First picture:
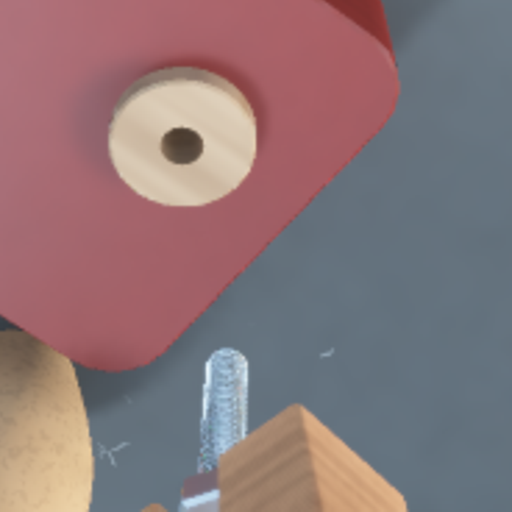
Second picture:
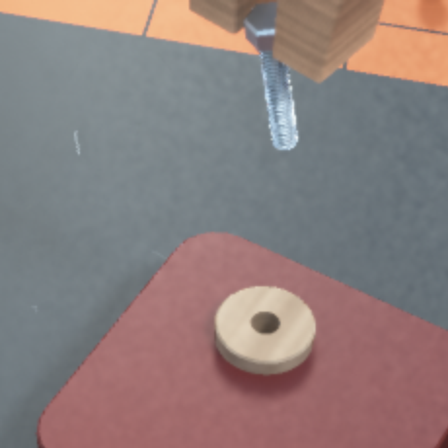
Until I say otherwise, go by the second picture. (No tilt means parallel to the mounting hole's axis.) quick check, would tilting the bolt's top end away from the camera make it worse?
no
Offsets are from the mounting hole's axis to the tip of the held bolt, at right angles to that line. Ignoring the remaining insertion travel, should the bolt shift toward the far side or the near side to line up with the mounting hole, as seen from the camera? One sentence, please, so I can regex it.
It should shift toward the near side.
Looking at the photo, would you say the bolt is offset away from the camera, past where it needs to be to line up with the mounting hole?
Yes
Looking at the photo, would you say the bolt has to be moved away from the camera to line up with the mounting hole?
No
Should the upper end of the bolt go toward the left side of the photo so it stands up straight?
No
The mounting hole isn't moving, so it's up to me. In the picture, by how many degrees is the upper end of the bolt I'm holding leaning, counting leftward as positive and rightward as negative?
10°
